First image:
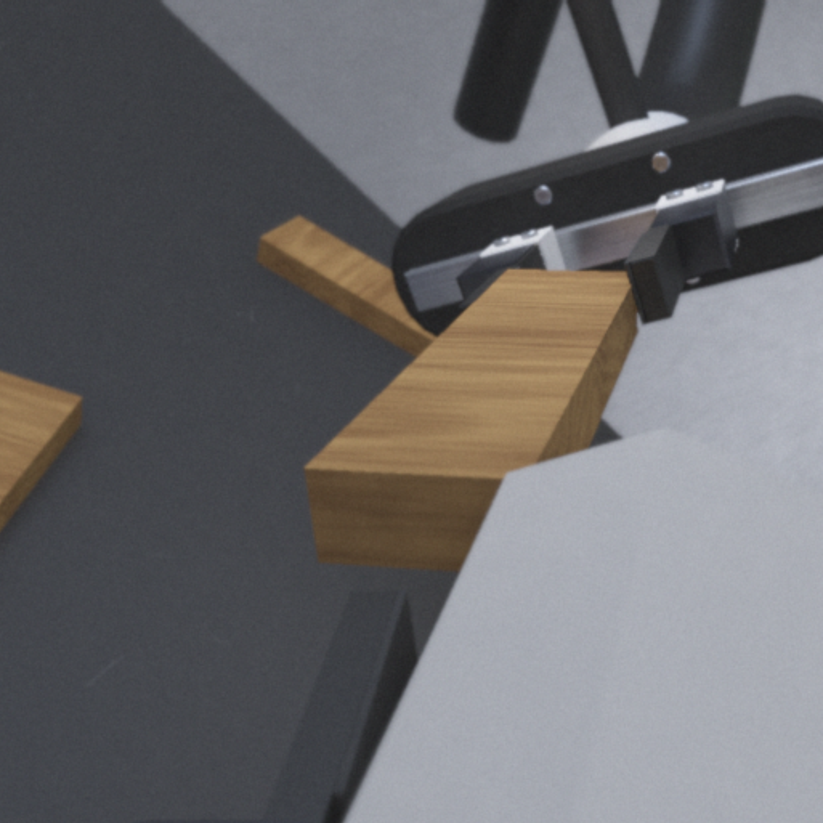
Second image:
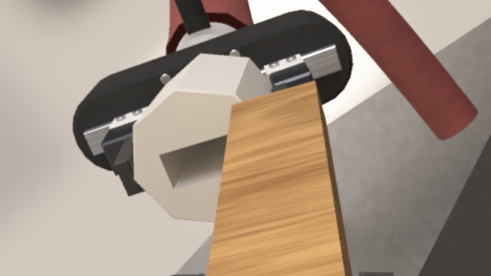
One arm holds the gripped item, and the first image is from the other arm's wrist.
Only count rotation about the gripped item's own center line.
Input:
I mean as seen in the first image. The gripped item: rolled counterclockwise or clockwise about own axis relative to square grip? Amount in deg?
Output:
clockwise, 16 degrees

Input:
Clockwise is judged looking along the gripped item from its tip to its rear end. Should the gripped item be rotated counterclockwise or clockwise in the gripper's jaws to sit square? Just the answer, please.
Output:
counterclockwise
